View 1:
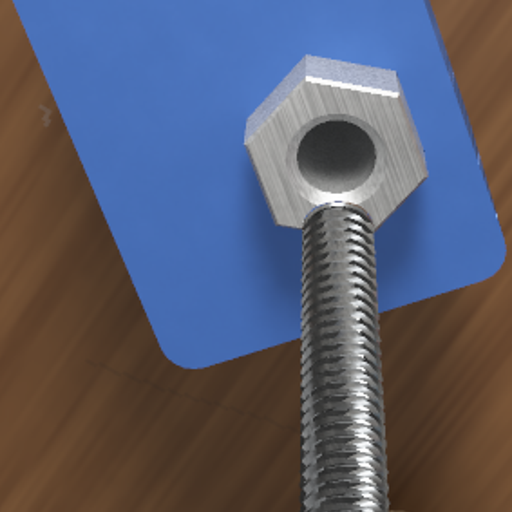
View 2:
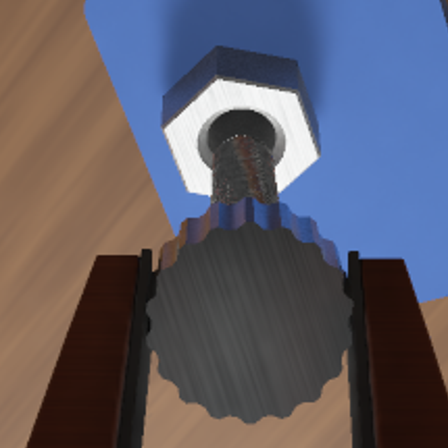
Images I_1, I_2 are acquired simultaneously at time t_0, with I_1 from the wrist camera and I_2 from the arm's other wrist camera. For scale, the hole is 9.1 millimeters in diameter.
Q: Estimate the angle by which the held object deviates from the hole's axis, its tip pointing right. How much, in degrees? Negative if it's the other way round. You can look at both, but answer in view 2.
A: -1
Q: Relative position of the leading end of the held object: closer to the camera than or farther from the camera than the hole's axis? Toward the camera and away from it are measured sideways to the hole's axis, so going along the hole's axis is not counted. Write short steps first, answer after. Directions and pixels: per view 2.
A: View 2: tip at (242, 164), hole at (241, 143)
View 1: tip at (337, 225), hole at (336, 161)
Let g be the gap along the axis, d the offset away from view 2's camera, and s the offset to the right in view 2
s ≈ 0.1 mm
In view 2 it looks 2.7 mm out along the axis: 0.56 g + 0.83 d = 2.7
In view 1 it looks 6.8 mm out along the axis: 0.39 g - 0.92 d = 6.8
Solving: g = 9.7 mm, d = -3.3 mm
Final answer: Closer
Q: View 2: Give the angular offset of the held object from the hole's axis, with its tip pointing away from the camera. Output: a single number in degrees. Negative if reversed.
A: 19
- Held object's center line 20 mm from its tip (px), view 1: (341, 373)
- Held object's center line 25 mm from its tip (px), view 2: (245, 227)
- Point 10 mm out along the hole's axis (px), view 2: (242, 188)
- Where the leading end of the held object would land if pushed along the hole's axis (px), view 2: (242, 122)
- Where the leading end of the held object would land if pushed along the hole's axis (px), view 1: (336, 188)
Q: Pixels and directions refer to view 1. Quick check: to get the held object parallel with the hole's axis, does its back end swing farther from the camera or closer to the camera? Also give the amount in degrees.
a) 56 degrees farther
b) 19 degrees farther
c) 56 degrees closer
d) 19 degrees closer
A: d
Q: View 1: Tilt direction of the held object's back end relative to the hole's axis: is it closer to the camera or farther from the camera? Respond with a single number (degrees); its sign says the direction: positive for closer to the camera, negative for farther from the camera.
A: -19
